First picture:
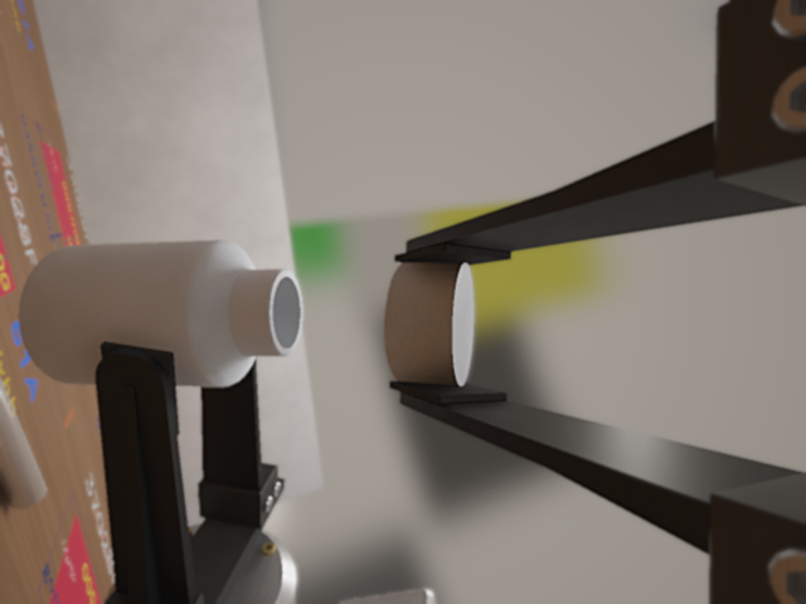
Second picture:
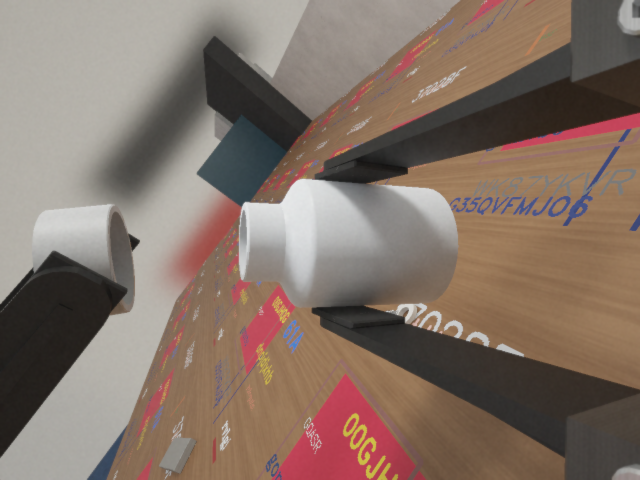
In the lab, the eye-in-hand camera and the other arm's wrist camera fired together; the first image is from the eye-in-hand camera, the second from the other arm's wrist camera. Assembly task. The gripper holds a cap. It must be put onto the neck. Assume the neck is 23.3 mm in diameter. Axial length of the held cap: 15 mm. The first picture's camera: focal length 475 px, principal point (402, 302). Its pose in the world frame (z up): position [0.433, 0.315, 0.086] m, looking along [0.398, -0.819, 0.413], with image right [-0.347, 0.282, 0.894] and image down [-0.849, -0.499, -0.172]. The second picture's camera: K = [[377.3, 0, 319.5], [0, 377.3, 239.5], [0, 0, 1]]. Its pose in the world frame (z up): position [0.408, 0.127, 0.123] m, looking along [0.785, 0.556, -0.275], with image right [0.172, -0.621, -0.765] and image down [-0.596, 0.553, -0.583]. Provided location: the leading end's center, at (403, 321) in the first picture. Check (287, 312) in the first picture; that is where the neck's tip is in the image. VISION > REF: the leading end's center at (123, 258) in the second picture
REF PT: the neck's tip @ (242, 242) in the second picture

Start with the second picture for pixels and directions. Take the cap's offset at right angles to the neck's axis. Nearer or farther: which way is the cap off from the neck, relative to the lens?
Nearer

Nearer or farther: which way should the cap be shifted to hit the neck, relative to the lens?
Farther

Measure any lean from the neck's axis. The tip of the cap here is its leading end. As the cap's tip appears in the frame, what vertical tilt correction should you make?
Tip tilted down

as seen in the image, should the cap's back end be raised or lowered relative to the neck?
it should be raised.

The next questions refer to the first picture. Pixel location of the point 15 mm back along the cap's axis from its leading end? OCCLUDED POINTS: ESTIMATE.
(464, 324)

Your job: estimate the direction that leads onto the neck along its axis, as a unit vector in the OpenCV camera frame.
[-0.99, 0.01, 0.15]

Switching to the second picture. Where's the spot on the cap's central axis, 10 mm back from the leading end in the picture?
(80, 263)

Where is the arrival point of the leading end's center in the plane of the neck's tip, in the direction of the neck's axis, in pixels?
(242, 259)

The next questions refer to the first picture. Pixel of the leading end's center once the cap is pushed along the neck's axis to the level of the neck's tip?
(281, 322)

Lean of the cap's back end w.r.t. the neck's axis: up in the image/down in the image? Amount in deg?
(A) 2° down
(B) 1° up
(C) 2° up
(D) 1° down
A

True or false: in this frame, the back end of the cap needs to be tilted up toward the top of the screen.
True
